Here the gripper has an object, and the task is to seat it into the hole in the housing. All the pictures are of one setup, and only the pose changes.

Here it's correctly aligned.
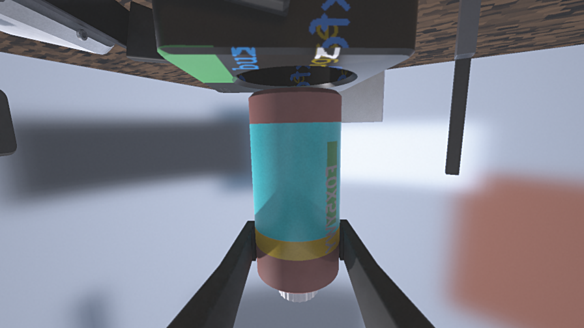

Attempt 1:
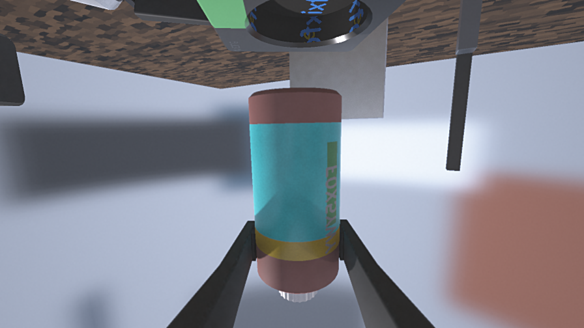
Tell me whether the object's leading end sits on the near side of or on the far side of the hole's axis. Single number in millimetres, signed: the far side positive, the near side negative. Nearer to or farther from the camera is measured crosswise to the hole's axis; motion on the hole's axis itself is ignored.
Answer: -3.5
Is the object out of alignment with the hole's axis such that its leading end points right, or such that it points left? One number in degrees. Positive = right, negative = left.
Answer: 0
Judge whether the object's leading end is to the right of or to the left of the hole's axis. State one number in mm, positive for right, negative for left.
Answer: -6.1
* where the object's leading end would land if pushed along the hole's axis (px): (293, 24)
